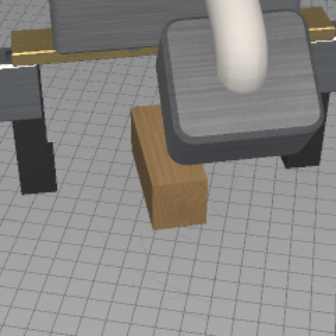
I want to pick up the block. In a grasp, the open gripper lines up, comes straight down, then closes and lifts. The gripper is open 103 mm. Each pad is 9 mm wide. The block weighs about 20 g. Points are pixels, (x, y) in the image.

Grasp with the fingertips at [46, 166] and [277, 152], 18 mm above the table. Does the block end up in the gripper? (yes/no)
yes
